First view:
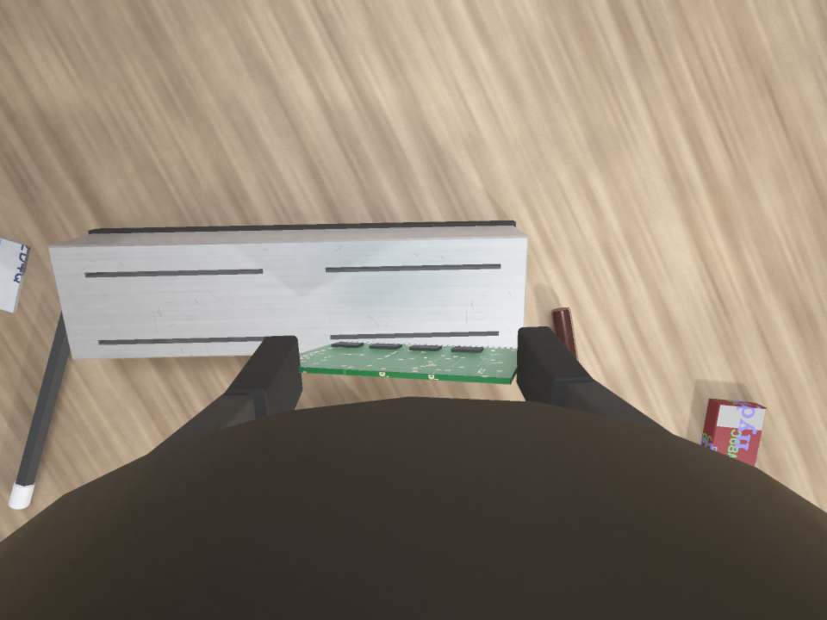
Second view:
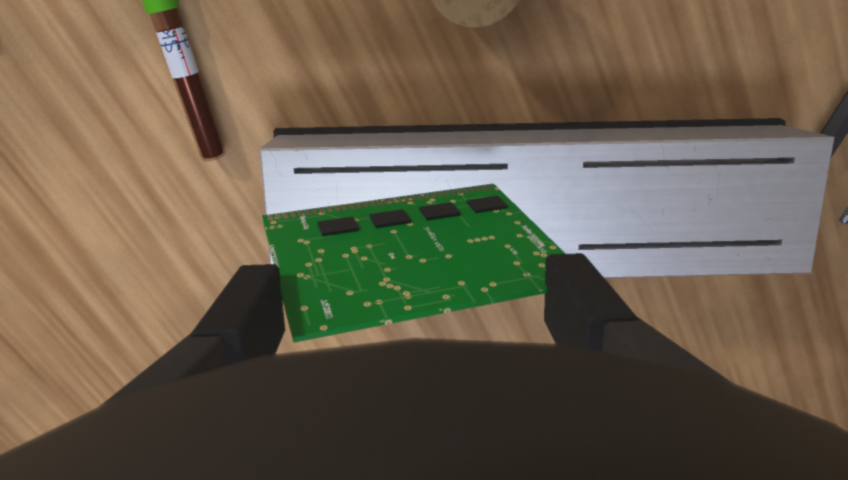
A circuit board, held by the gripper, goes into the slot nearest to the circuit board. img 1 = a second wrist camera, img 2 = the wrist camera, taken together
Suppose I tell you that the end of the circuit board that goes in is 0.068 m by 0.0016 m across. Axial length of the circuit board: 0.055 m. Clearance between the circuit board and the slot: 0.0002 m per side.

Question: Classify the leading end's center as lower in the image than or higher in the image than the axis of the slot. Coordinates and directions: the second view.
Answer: Lower

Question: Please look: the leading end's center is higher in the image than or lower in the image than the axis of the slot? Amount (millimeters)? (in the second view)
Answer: 4.5 mm lower

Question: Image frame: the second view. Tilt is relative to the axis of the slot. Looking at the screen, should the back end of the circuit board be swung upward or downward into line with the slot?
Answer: upward

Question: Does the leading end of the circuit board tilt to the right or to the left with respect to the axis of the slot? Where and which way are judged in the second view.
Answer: Left

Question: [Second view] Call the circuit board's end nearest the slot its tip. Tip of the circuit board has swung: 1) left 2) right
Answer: 1

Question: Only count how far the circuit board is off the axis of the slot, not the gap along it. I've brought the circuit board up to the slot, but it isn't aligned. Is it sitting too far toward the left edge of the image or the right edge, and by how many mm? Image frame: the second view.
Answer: The left edge, 4.8 mm

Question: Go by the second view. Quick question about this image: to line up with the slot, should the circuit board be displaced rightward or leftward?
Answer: It should be displaced rightward.

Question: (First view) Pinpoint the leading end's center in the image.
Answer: (429, 346)

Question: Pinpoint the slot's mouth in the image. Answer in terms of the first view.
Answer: (414, 335)

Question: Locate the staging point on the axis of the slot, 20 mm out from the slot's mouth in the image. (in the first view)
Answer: (415, 353)

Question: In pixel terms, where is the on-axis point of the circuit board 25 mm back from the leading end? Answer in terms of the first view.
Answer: (409, 356)

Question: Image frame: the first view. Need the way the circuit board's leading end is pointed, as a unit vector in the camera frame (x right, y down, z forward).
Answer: [0.28, -0.07, 0.96]

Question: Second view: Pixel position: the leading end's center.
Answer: (383, 200)

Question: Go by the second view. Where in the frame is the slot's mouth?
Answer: (401, 168)

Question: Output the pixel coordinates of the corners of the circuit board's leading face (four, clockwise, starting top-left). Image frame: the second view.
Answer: (266, 214), (489, 183), (489, 188), (267, 219)

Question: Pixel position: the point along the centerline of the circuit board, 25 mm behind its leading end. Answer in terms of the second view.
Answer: (410, 242)

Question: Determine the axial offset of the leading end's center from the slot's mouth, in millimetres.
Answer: 24.5

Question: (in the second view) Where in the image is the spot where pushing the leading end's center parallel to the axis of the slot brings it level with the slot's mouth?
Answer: (386, 182)

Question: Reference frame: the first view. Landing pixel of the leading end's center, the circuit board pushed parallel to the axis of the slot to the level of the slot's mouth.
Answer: (426, 324)

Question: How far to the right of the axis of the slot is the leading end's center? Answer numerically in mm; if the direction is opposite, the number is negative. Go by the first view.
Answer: 5.3

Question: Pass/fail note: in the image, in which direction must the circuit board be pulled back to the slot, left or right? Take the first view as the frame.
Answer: Left
